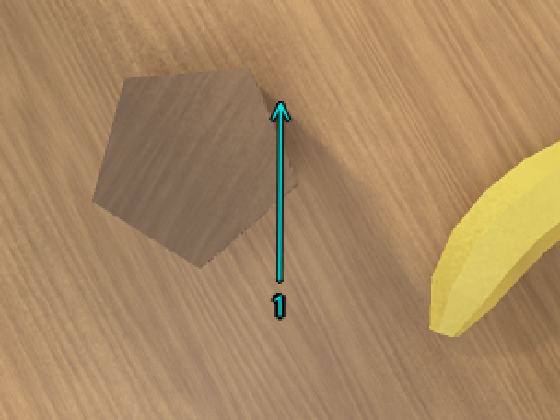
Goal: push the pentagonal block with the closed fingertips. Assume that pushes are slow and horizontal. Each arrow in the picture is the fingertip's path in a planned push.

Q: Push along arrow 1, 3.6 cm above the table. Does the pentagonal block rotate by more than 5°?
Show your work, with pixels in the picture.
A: The push goes from [279, 280] to [280, 104].
In the picture, it goes mostly up.
The center of mass is at [201, 161]. Projected to the push's height, it's at [195, 159].
The push's line passes right of the center of mass.
Pushing up, right of the center of mass, turns it counterclockwise.
Answer: Yes.
